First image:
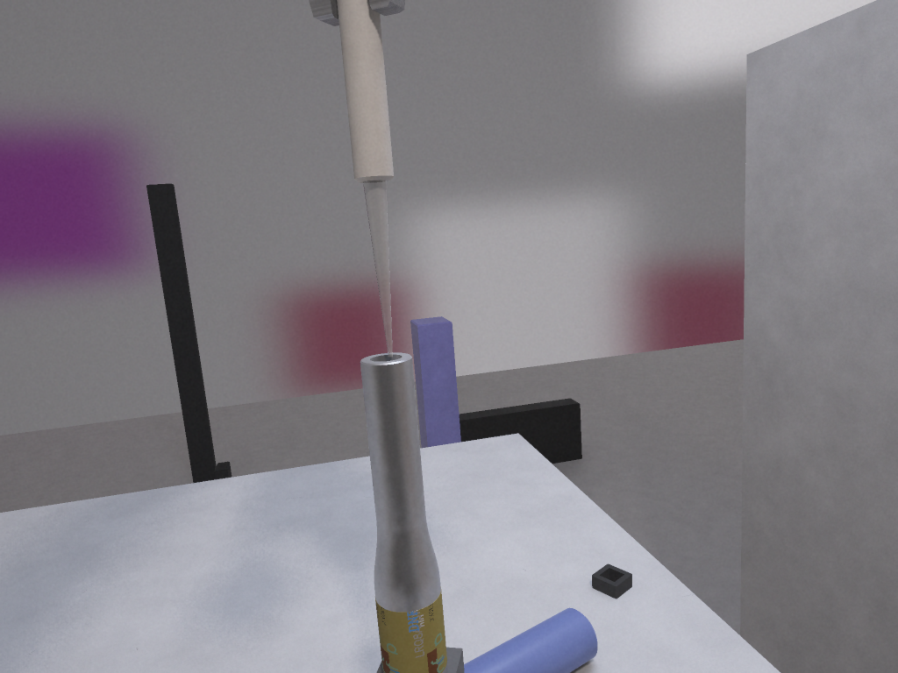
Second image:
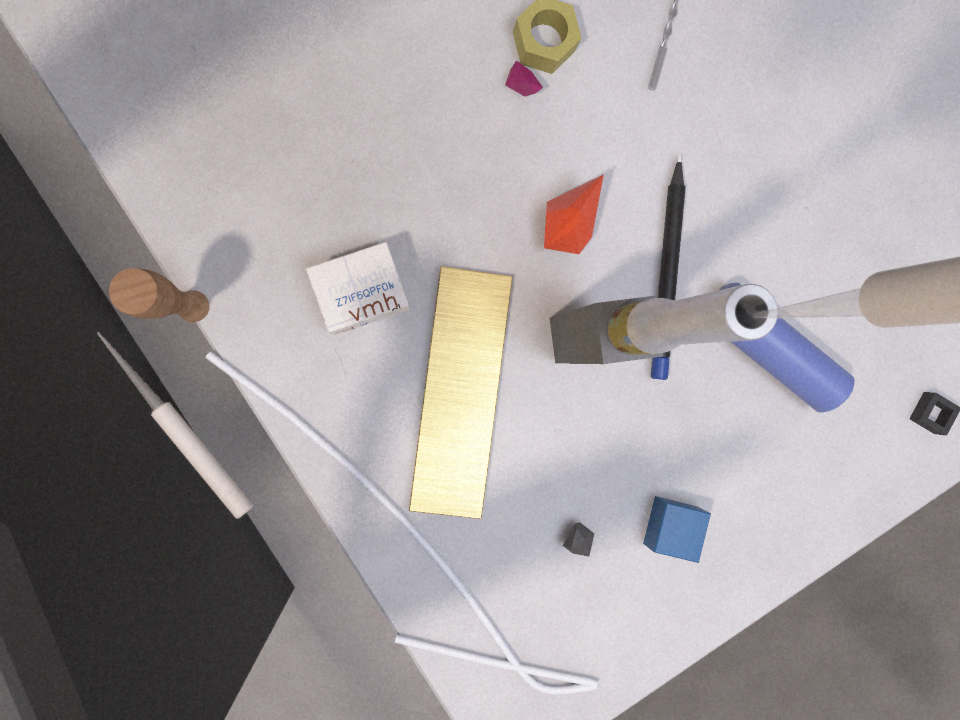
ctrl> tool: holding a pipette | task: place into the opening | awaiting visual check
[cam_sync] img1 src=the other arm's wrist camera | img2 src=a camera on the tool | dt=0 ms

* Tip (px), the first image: [390, 356]
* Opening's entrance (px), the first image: [386, 357]
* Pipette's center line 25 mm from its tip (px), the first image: [382, 272]
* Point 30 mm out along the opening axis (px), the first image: [376, 256]
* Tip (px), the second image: [755, 315]
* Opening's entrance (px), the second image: [751, 311]
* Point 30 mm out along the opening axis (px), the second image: [816, 302]
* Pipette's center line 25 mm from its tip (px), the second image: [807, 309]
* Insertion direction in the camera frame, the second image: [-0.09, 0.00, 1.00]
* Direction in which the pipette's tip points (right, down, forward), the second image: [-0.08, 0.00, 1.00]
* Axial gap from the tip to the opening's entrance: 0 mm
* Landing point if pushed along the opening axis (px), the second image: [754, 315]
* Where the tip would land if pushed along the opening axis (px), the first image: [390, 357]
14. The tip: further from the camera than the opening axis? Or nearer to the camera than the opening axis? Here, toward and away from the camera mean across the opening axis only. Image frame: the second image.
Further
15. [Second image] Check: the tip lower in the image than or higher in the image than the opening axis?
Lower
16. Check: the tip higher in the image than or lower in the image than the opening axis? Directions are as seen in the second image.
Lower
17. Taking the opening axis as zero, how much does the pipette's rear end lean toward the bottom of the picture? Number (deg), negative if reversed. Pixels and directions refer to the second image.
0
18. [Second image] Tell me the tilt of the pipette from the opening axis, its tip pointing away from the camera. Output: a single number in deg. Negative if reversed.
0
